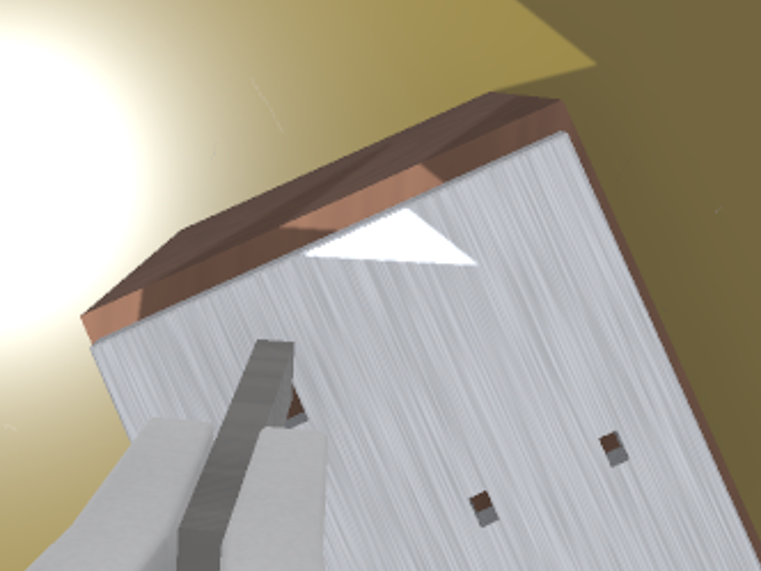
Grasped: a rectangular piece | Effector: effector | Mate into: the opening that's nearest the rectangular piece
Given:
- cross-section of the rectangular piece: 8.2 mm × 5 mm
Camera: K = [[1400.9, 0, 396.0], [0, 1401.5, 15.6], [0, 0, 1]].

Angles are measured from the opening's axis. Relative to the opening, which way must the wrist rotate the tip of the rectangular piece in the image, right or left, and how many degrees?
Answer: Left, 5 degrees
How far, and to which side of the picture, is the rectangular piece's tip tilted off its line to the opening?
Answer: 5° to the right
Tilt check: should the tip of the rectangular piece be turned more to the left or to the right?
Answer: left
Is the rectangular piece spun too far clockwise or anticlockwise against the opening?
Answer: clockwise
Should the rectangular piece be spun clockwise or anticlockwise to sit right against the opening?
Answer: anticlockwise
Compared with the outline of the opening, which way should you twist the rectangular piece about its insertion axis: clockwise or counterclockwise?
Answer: Twist it counterclockwise.
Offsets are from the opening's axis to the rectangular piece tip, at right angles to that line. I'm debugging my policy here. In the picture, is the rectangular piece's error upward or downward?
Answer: Upward
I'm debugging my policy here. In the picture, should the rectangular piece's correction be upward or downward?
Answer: Downward
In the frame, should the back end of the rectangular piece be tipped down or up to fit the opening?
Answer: up
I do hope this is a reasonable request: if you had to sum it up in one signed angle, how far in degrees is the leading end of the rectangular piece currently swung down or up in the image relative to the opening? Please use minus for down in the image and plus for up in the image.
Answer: +11°
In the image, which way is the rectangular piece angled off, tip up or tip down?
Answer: Tip up
